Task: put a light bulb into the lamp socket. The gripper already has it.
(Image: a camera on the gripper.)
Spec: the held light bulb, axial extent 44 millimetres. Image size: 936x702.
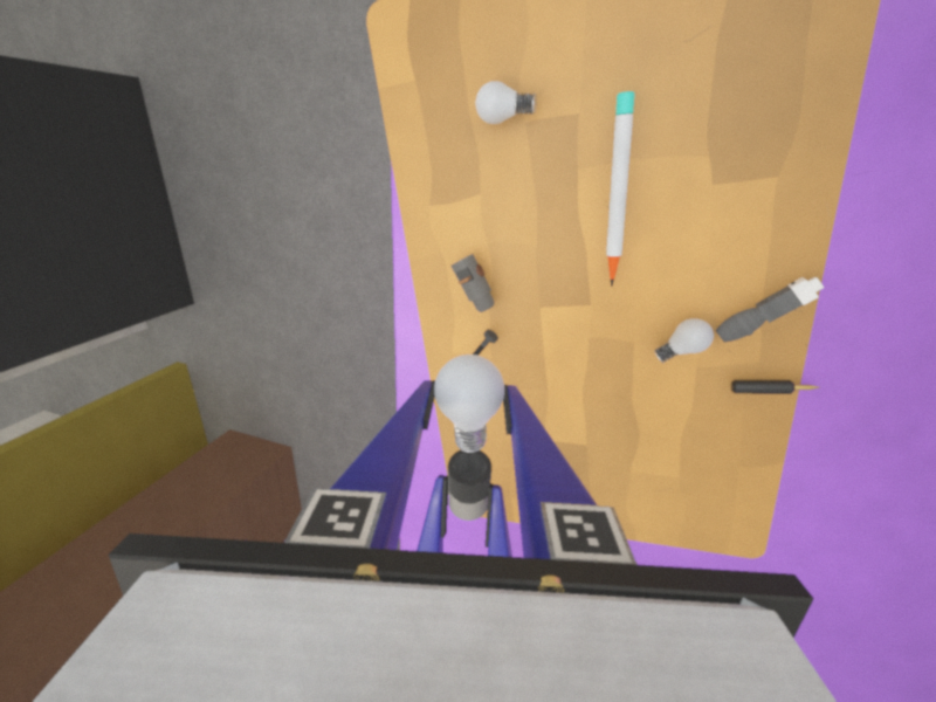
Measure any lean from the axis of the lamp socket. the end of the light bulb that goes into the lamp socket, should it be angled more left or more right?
left

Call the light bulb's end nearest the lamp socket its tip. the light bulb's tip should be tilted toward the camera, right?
no

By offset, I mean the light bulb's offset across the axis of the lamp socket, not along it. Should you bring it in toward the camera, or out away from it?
In toward the camera
